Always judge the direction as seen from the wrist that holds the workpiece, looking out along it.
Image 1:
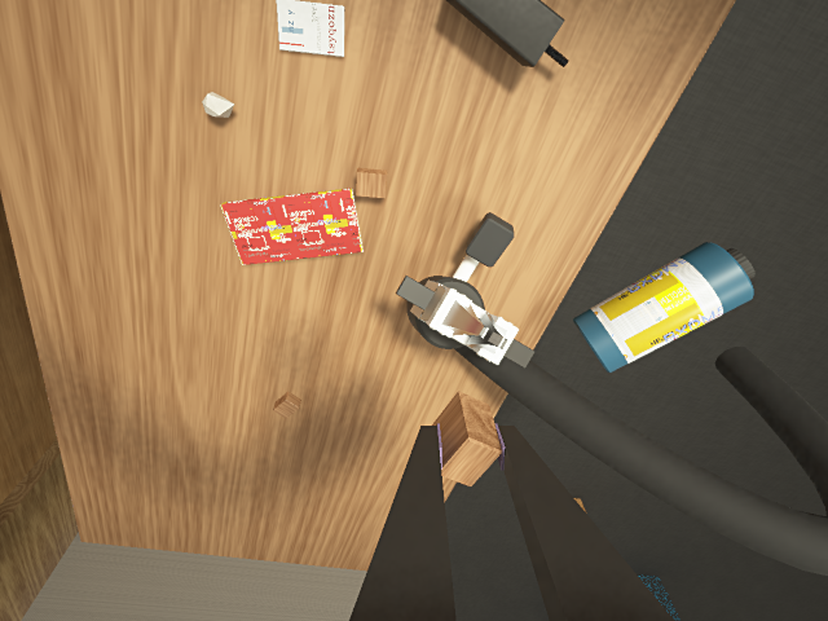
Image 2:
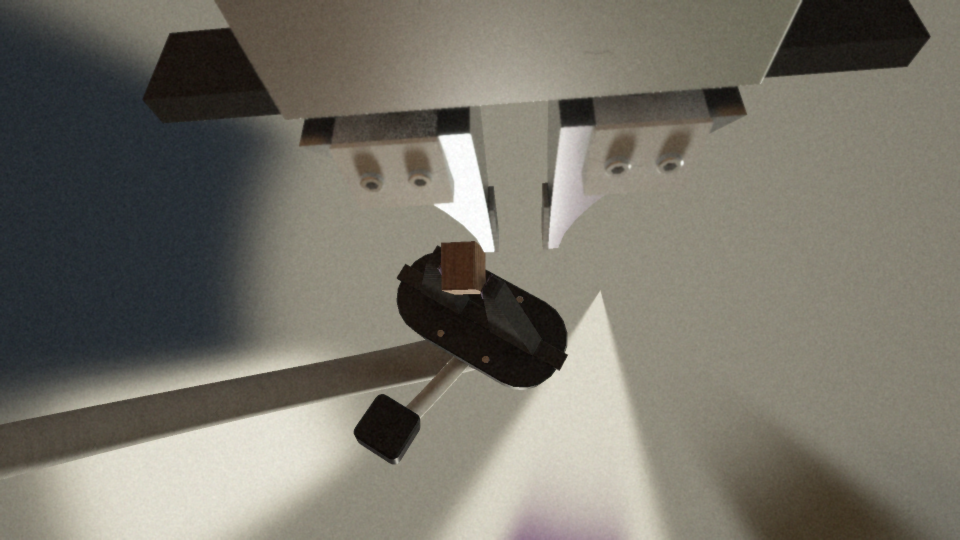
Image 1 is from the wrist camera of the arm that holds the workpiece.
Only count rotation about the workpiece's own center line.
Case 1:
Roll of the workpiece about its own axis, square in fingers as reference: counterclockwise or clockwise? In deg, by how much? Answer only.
30° clockwise

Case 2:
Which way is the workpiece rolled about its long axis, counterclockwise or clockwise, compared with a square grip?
clockwise
